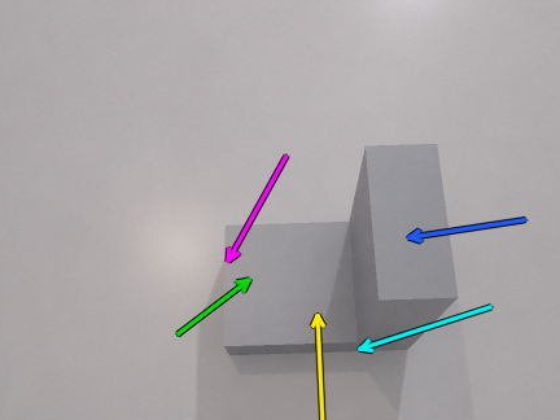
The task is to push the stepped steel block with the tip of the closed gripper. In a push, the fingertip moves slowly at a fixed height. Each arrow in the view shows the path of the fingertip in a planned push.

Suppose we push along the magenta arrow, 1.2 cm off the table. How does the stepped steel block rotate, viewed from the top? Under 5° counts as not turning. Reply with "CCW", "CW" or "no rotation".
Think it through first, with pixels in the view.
The push goes from [286, 156] to [228, 260].
In the view, it goes mostly down.
The center of mass is at [350, 272]. Projected to the push's height, it's at [347, 283].
The push's line passes left of the center of mass.
Pushing down, left of the center of mass, turns it counterclockwise.
Answer: CCW
